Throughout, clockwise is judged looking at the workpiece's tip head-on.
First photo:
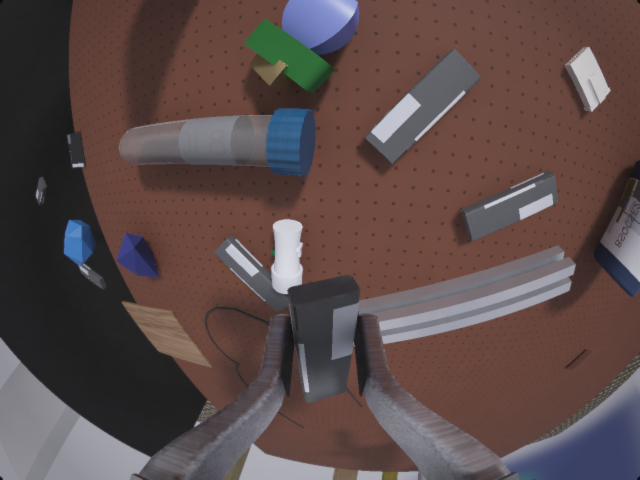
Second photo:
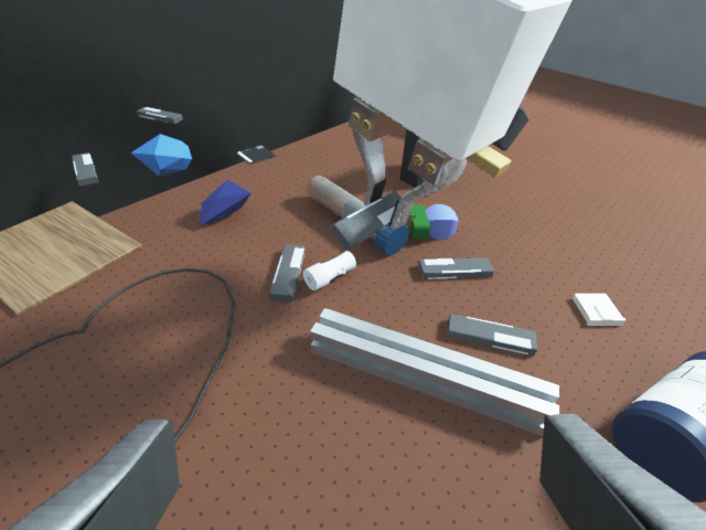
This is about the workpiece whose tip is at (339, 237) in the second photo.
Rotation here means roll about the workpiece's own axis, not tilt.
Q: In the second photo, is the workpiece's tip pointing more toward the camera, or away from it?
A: Toward

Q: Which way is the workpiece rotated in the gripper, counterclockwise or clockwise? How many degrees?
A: Clockwise, 18°

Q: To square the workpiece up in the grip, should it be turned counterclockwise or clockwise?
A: Counterclockwise

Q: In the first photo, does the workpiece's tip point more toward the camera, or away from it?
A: Away
